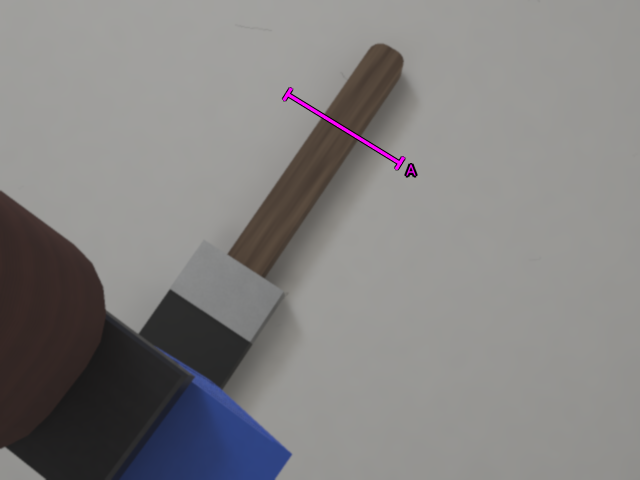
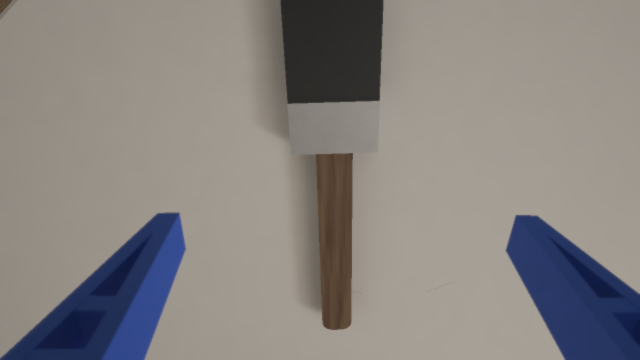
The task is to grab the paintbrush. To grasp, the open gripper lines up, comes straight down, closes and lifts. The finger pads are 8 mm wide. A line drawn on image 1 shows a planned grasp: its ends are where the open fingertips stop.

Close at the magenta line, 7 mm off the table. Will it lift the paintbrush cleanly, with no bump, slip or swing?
Yes.
